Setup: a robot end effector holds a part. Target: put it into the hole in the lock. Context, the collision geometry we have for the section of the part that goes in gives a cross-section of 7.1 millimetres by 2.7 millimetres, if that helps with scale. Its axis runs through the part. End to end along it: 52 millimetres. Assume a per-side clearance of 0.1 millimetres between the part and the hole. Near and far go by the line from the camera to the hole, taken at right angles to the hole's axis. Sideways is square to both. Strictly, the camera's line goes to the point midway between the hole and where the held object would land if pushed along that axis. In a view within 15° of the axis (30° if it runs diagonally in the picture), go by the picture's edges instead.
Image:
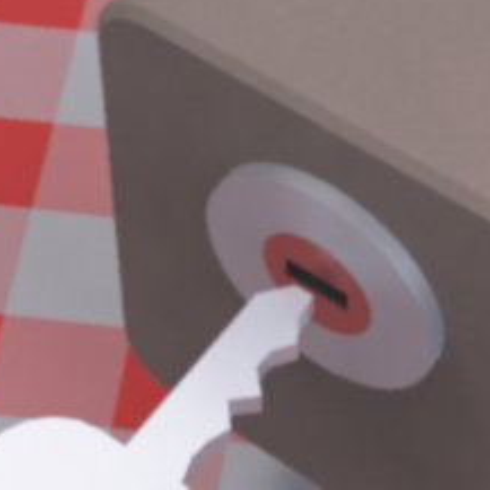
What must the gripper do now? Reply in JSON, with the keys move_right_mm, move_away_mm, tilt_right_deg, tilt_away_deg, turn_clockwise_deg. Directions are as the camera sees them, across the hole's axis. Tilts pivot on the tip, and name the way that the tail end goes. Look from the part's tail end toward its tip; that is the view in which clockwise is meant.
{"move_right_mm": 0.0, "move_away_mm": 0.0, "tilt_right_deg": 0, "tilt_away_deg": 0, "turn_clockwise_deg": 0}
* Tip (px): (304, 298)
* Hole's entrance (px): (316, 284)
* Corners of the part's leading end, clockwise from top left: (295, 285), (313, 296), (313, 311), (295, 301)
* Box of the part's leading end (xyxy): [295, 285, 313, 311]
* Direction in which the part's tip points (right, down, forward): [0.58, -0.55, 0.60]
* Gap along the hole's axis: 2 mm
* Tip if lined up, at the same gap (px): (304, 298)
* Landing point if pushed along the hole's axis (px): (316, 284)
